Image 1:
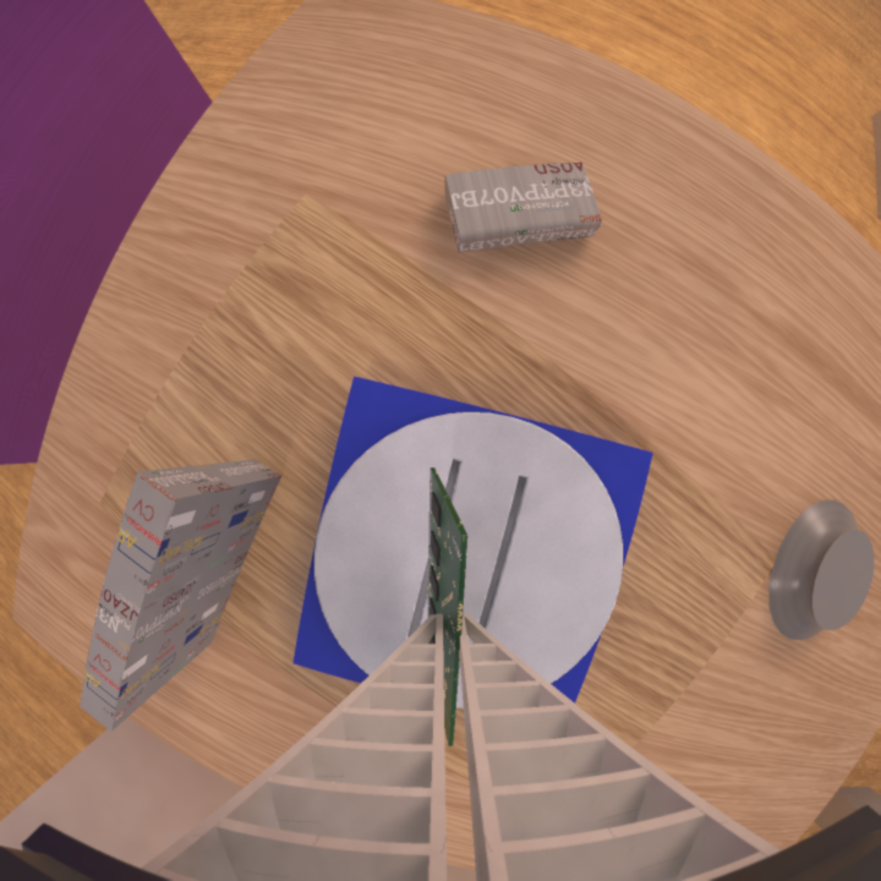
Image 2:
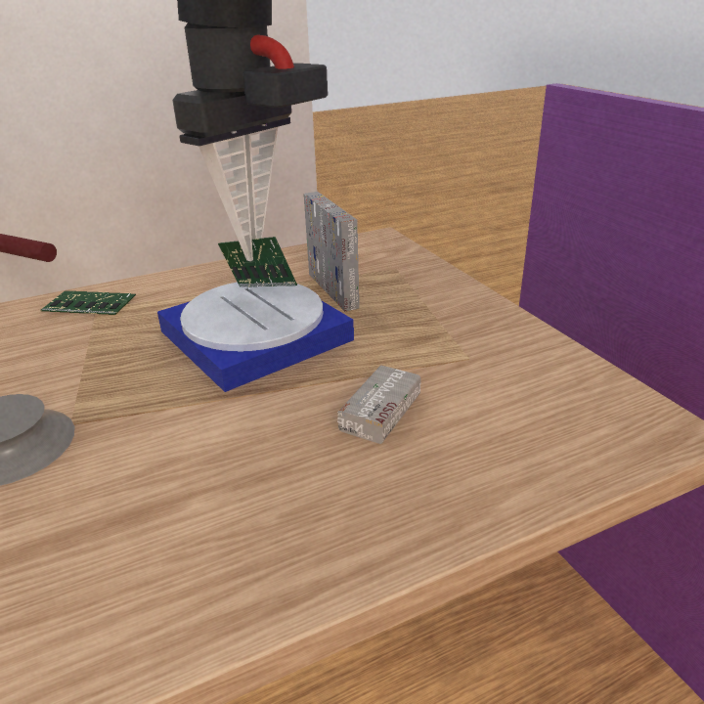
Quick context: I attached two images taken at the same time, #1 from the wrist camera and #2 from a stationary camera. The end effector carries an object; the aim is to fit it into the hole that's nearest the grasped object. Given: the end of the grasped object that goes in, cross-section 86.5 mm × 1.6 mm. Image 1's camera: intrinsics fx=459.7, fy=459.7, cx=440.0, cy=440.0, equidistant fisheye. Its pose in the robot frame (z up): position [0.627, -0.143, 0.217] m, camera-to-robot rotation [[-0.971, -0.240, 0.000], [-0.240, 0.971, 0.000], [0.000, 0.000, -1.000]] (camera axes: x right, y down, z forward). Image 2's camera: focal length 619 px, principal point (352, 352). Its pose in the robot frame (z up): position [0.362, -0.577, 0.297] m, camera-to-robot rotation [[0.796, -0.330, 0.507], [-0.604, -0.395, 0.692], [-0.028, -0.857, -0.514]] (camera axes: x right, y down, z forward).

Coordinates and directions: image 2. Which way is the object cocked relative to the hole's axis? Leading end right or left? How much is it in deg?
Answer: right, 19°
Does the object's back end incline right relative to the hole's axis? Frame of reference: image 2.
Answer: no
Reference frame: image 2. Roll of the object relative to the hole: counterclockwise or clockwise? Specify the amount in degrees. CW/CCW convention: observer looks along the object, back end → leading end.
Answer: counterclockwise, 14°
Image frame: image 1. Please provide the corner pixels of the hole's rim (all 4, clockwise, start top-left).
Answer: (452, 460), (461, 462), (411, 654), (403, 653)
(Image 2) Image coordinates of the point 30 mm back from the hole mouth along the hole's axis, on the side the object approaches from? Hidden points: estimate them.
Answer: (265, 274)
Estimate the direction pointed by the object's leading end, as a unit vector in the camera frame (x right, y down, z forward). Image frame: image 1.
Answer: [-0.18, -0.29, 0.94]
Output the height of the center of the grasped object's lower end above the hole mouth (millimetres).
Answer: 18 mm
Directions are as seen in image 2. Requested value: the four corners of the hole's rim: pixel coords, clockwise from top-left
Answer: (245, 289), (248, 288), (294, 318), (291, 320)
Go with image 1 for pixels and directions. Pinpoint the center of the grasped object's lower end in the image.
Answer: (430, 574)
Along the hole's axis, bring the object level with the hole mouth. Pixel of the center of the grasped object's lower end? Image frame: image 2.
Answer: (269, 303)
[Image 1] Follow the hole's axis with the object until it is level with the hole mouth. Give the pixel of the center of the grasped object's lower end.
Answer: (431, 561)
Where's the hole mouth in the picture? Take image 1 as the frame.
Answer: (431, 563)
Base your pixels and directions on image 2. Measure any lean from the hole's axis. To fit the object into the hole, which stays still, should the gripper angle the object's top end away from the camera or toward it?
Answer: Angle the top end 6 degrees toward the camera.
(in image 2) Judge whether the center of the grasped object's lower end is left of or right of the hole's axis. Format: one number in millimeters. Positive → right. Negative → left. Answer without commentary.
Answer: 0
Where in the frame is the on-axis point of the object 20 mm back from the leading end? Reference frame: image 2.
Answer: (258, 267)
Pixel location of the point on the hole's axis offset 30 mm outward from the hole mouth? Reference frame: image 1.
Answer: (429, 585)
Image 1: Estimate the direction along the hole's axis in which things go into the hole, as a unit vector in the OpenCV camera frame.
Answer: [0.00, 0.00, 1.00]
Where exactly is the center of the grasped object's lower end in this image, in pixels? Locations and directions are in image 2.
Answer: (267, 286)
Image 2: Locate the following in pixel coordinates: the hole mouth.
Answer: (268, 303)
